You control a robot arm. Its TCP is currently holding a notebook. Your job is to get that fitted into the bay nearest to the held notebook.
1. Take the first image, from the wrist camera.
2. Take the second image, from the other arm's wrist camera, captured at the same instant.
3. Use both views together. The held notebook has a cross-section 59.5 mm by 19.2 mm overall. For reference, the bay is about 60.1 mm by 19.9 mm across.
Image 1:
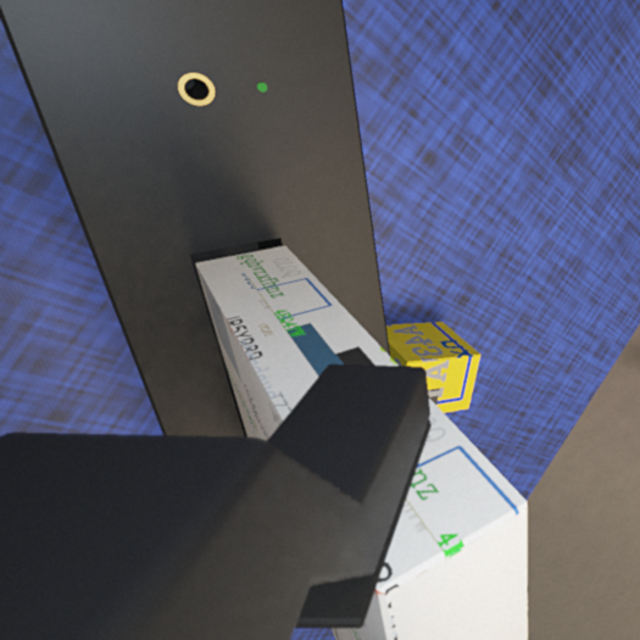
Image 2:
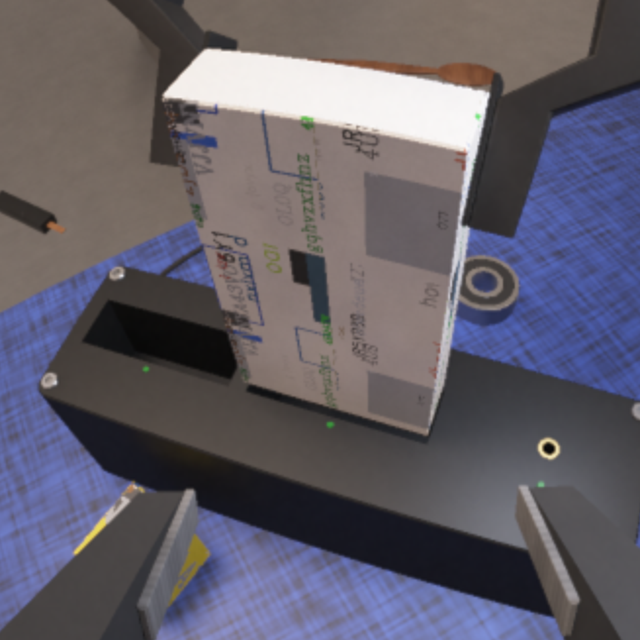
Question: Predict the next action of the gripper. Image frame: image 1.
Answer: It's lined up and straight, so push it straight in.

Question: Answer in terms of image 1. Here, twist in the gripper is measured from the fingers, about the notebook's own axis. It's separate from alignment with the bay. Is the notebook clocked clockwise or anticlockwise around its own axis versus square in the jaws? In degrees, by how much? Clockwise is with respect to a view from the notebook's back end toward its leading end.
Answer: 0 degrees
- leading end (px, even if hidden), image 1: (268, 357)
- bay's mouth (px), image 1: (263, 348)
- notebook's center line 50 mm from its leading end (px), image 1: (334, 464)
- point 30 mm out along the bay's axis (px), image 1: (297, 404)
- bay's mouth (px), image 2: (344, 391)
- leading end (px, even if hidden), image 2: (343, 382)
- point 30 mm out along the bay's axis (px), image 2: (339, 335)
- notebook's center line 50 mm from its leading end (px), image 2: (335, 278)
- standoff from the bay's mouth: 4.8 mm
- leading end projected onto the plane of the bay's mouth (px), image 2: (343, 390)
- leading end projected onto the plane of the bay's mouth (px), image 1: (263, 349)

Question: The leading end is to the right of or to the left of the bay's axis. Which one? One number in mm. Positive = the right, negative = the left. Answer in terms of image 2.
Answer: -0.1

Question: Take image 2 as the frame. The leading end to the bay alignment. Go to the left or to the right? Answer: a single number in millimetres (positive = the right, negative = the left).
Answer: 0.1
